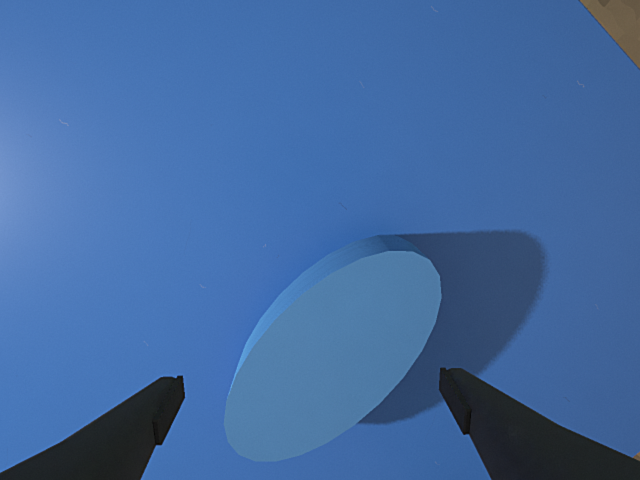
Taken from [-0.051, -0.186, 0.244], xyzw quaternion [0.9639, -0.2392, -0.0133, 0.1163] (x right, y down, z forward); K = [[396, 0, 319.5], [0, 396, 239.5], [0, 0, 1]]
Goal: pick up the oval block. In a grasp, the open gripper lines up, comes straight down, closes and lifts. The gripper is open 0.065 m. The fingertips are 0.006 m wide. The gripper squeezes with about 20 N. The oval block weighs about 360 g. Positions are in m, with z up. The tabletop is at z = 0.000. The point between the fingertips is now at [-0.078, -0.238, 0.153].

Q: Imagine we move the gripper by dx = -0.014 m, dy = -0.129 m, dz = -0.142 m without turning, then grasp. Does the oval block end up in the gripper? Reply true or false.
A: false
